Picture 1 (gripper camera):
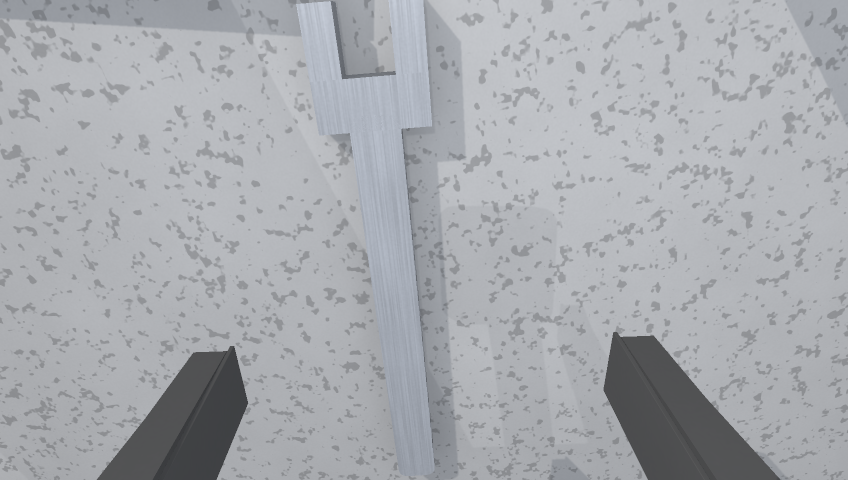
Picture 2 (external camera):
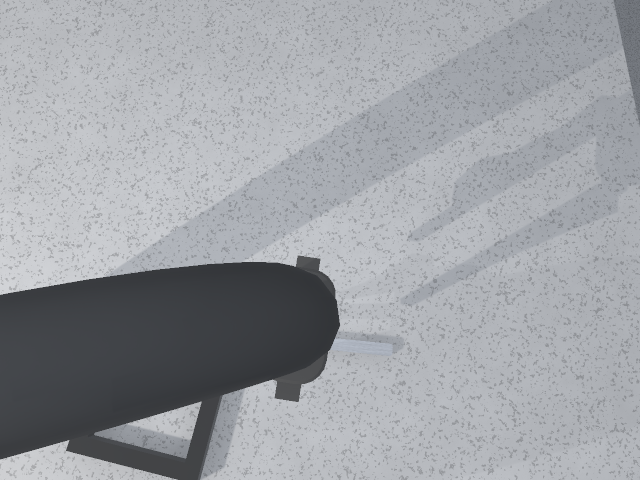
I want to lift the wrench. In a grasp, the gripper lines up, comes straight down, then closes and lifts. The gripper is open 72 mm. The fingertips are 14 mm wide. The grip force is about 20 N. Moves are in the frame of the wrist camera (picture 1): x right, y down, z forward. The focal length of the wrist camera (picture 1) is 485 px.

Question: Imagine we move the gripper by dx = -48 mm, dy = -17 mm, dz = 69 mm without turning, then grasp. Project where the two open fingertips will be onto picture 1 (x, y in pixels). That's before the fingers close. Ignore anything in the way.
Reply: [175, 266] and [388, 259]

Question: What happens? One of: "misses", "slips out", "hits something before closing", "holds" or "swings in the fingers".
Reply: hits something before closing

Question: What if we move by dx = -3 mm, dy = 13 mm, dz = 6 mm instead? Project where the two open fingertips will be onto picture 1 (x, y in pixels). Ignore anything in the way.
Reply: [239, 431] and [584, 418]
